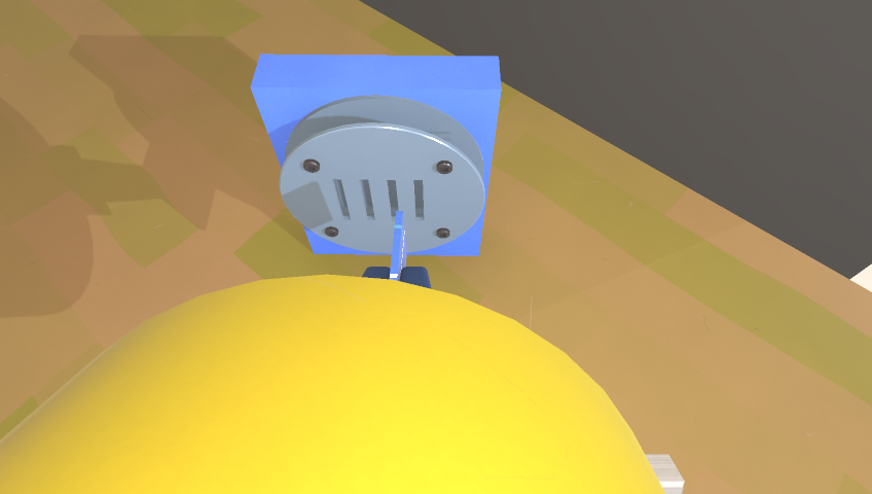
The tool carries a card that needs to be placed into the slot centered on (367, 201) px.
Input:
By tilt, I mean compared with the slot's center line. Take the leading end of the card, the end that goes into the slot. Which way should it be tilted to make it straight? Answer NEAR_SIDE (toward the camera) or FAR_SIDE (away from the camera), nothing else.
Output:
FAR_SIDE
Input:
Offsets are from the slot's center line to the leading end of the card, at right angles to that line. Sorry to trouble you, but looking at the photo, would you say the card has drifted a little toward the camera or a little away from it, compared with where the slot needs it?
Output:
toward
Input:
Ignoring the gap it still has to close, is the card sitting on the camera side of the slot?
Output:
Yes
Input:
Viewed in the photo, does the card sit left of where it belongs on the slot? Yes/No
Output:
No
